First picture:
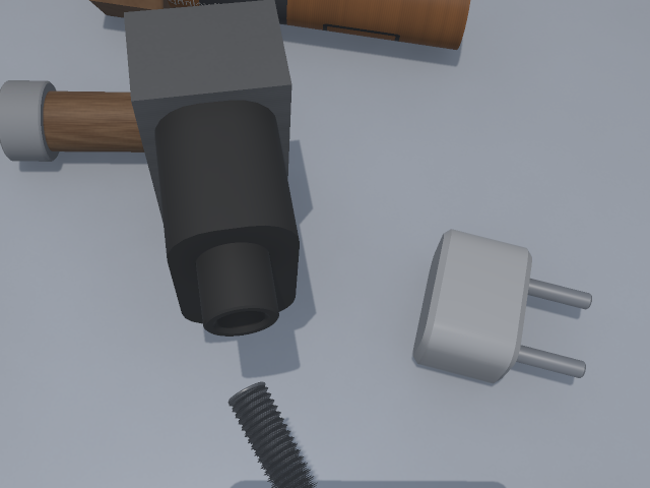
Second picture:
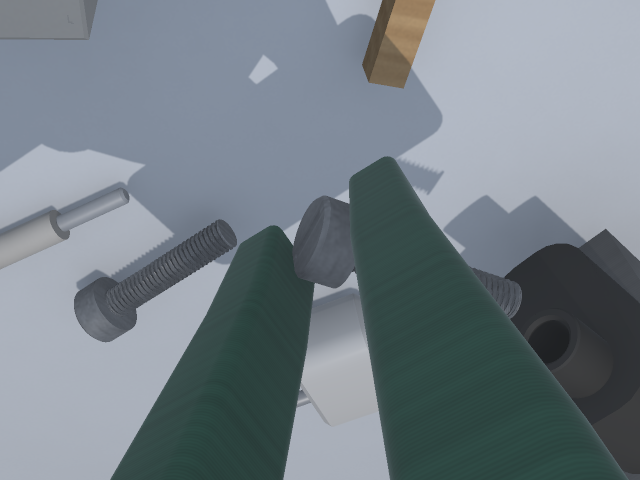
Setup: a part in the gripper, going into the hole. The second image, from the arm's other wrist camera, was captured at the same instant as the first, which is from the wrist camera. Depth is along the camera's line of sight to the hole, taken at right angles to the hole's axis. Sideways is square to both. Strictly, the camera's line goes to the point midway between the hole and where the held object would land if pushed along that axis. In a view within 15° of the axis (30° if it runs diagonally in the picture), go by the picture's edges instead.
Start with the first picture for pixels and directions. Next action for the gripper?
Swing the part's rear end 19° left and 5° closer to the camera, pivoting on its leading end. Shift the part 1 mm right and 3 mm closer to the camera. Then slide it straight in.

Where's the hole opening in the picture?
[241, 322]

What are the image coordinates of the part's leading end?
[246, 391]

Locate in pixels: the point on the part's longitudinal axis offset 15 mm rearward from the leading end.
[284, 465]

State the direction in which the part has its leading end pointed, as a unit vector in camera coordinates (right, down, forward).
[-0.48, -0.82, 0.30]

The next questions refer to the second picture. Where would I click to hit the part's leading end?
[509, 301]

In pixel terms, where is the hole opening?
[546, 340]

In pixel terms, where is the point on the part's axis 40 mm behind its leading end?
[324, 240]

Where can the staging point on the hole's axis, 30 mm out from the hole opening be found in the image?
[455, 273]

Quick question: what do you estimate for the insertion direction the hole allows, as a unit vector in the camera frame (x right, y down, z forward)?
[0.70, 0.47, 0.53]

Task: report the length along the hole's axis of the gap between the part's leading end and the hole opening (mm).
13 mm

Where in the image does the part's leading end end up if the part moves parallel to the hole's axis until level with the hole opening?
[545, 327]

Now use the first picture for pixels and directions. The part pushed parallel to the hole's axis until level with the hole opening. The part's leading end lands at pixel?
[237, 328]
